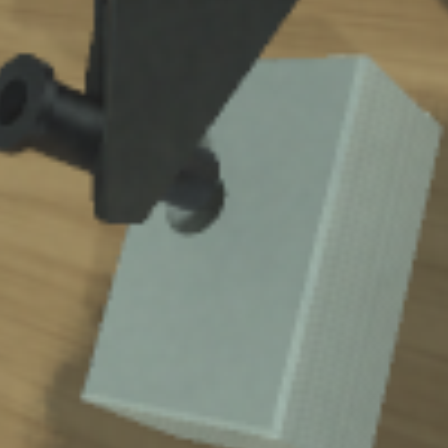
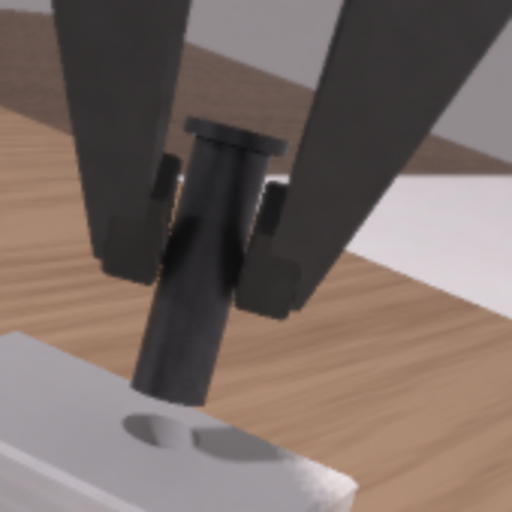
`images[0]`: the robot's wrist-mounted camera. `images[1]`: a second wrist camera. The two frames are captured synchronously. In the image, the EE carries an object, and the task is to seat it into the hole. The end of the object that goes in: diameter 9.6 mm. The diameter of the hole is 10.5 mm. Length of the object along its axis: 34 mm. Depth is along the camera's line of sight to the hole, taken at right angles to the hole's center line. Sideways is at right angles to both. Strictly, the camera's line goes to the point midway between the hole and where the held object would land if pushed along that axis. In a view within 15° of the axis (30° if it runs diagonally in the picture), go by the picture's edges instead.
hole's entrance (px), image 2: (161, 431)
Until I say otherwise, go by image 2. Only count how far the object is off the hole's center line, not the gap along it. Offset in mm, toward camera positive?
4.1 mm
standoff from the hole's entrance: 6.6 mm
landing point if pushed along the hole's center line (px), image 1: (218, 195)
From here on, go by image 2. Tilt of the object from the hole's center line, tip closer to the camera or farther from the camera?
closer
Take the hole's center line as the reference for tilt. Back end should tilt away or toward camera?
toward
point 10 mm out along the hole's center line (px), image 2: (180, 360)
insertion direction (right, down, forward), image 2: [-0.22, 0.91, 0.35]
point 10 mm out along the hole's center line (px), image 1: (157, 177)
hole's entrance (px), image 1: (194, 201)
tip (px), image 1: (194, 178)
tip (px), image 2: (167, 395)
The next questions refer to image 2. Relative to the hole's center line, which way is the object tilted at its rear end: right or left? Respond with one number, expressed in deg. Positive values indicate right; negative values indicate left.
+0.2
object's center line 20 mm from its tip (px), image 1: (91, 135)
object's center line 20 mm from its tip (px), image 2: (208, 239)
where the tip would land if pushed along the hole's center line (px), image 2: (155, 442)
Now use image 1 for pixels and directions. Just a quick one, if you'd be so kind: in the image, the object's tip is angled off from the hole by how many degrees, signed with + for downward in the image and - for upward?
-8.2°
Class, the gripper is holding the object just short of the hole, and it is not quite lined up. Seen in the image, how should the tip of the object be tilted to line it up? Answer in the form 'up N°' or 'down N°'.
down 8.2°
